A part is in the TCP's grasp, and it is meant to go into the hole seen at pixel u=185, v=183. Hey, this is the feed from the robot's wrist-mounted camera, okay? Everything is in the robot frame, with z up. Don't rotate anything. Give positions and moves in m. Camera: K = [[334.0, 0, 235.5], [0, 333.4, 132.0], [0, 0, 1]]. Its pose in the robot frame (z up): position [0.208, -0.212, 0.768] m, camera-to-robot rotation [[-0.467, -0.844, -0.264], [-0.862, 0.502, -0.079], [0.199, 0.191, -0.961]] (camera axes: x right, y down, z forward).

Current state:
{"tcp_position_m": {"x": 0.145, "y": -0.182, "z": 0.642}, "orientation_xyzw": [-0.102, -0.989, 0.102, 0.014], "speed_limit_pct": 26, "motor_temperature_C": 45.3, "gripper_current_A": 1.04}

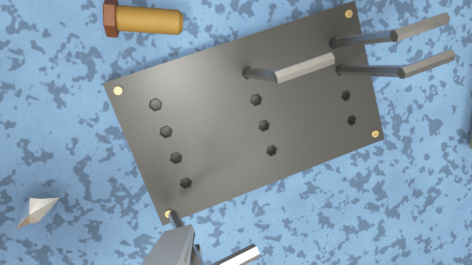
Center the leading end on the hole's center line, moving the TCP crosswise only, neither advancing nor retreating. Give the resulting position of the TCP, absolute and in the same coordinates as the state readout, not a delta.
{"x": 0.152, "y": -0.194, "z": 0.642}

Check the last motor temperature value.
45.3 C
